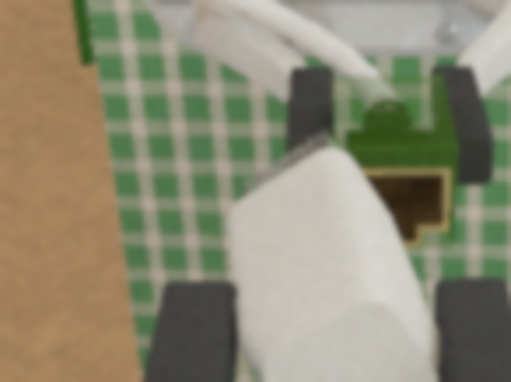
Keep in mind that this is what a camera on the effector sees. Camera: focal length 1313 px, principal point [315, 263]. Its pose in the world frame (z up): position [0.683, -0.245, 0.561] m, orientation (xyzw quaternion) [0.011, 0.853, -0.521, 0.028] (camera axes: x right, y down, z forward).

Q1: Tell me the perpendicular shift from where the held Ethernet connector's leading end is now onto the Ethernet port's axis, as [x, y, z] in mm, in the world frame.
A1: [-11.7, -0.1, -7.3]
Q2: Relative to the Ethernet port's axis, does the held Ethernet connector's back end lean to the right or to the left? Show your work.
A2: Leading end at [298, 177]
30 mm back along its center line: [325, 281]
If it were straight, that would be at [292, 302]
The difference has a component of 34.1 px to the right
At about 10.15 px/mm, that's 34.1 / 10.15 = 3.4 mm
Its back end leans asin(3.4 / 30) = 7° that way, so its leading end points to the left
Answer: right
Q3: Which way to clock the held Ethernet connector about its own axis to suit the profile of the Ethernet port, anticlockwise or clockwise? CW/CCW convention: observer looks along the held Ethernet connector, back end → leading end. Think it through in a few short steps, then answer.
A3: Across its leading end, its midline runs from [257, 203] to [339, 151]
Matched to the Ethernet port, that would run from [249, 180] to [346, 174]
So it's rolled about 31° anticlockwise
Answer: clockwise
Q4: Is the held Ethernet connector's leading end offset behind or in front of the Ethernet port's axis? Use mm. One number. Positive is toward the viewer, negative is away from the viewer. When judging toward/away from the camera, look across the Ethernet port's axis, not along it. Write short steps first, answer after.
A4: Leading end at [298, 177], Ethernet port at [395, 200]
Gap along the axis ≈ 7.7 mm
Pushed straight in, it lands at [299, 151]
Its miss has a component of 51.8 px toward the viewer
Scale that way ≈ 7.3 px/mm
Offset = 51.8 / 7.3 = 7.1 mm
Answer: 7.1
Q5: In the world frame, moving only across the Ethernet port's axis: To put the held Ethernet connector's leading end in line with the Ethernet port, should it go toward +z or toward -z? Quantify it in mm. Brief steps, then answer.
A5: Move to the right ≈ 11.8 mm, along [-1.00, 0.00, -0.02]
Move away from the viewer ≈ 7.1 mm, along [0.02, -0.01, -1.00]
z: 11.8 × -0.02 + 7.1 × -1.0 = -7.3 mm
Answer: 7.3 mm -z
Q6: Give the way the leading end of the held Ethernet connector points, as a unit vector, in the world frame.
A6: [0.11, -0.99, -0.05]
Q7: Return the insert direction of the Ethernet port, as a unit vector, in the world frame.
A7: [0.00, -1.00, 0.01]
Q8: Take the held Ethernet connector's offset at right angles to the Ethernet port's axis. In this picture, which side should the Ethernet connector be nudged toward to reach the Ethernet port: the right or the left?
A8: It should be nudged toward the right.
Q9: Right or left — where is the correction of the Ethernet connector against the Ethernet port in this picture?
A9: Right
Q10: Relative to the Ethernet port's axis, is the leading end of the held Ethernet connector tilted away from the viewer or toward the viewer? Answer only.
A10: away
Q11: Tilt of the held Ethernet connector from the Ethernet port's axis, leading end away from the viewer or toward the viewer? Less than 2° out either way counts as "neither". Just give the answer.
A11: away
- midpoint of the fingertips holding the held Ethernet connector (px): [335, 312]
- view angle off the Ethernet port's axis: 25°
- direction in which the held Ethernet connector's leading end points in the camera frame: [-0.10, -0.40, 0.91]
